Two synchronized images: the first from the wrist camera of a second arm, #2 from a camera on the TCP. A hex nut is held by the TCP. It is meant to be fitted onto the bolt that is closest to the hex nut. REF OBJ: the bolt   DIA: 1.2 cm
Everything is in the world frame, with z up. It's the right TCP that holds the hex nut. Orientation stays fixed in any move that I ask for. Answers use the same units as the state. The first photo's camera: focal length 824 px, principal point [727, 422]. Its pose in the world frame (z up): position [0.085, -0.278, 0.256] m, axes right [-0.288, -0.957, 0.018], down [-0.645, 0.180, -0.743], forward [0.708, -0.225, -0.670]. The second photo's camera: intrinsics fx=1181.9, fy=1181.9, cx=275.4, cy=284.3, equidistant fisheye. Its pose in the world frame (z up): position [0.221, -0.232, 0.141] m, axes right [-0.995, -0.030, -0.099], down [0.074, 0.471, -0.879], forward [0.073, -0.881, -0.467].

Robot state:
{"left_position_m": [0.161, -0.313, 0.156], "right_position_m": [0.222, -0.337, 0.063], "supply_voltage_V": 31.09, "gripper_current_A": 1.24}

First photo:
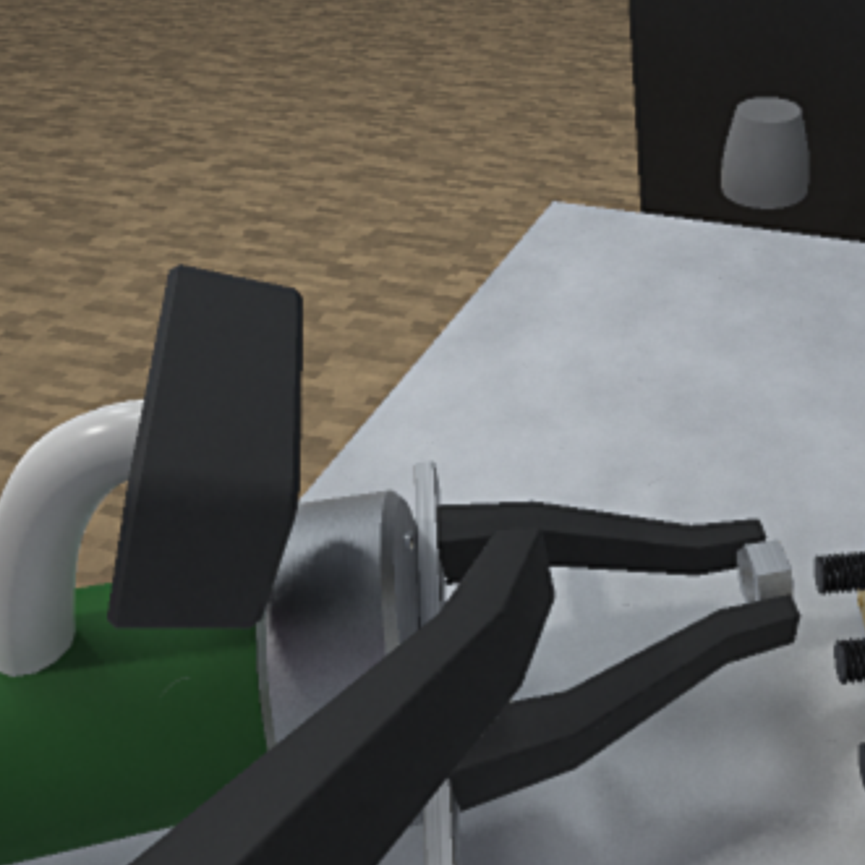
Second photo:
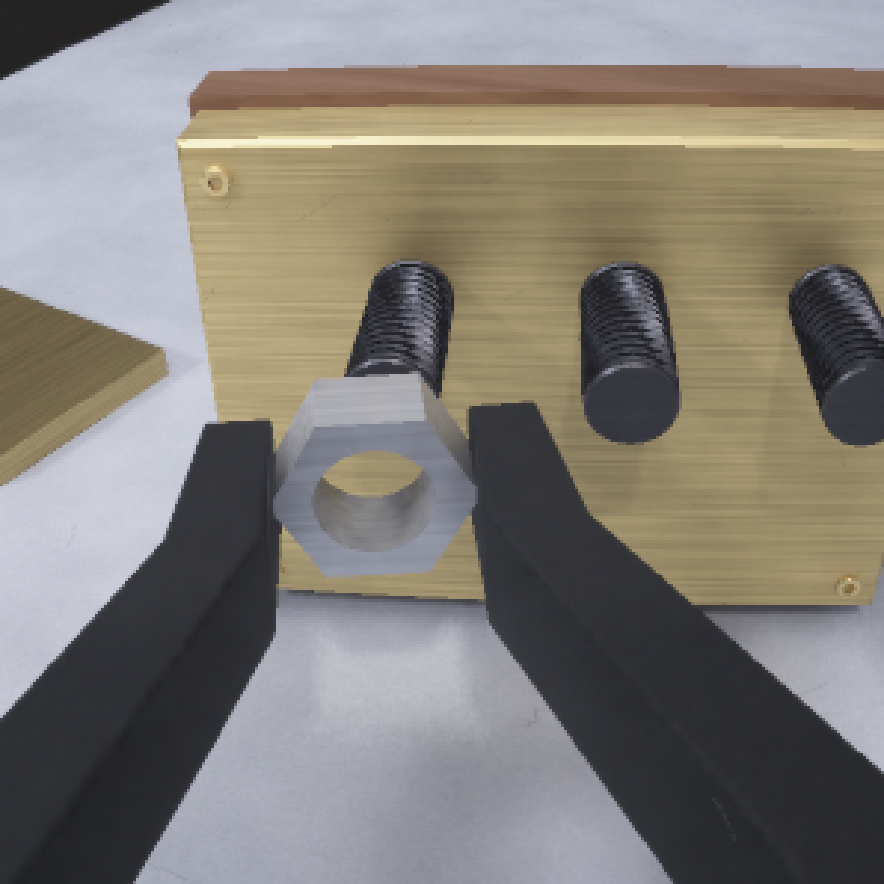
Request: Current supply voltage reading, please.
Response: 31.09 V
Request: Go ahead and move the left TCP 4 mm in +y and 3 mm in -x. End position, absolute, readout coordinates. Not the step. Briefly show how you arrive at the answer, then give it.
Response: Now at [0.161, -0.313, 0.156]
Move by [-0.003, 0.004, 0.000]
x: 0.161 - 0.003 = 0.158
y: -0.313 + 0.004 = -0.309
z: 0.156 + 0.000 = 0.156
Final answer: [0.158, -0.309, 0.156]
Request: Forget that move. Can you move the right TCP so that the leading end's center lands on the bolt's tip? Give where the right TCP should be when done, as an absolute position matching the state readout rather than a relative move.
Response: [0.220, -0.347, 0.062]
